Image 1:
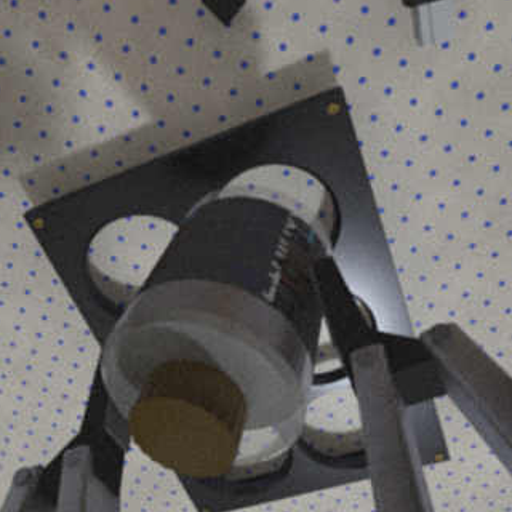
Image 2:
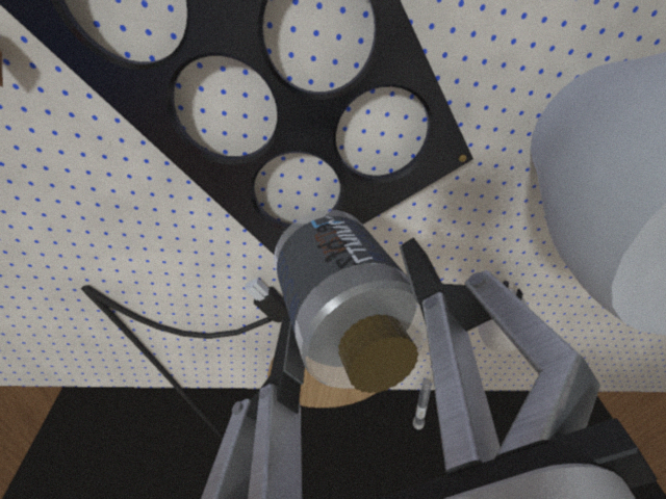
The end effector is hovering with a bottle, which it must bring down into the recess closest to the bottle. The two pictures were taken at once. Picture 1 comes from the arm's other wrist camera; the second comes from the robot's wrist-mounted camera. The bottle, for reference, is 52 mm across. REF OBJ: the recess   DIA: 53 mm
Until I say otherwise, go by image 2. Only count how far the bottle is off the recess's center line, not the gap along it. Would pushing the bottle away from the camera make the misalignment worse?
Yes
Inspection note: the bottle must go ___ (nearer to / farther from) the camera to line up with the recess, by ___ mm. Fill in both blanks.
Nearer to, 8.7 mm
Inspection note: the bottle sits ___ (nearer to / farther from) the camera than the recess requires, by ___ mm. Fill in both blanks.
Farther from, 8.7 mm
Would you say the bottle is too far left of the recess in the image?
No
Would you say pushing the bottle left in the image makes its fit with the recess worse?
No
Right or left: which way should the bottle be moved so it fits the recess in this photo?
left
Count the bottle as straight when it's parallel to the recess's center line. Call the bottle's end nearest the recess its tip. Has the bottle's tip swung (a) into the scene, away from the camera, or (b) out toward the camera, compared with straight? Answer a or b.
a
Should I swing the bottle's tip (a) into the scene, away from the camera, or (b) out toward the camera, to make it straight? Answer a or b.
b
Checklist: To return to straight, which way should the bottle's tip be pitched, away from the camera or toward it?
The tip should be pitched 10° toward the camera.
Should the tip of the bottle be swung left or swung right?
It should be swung right.
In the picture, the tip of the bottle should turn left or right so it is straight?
right
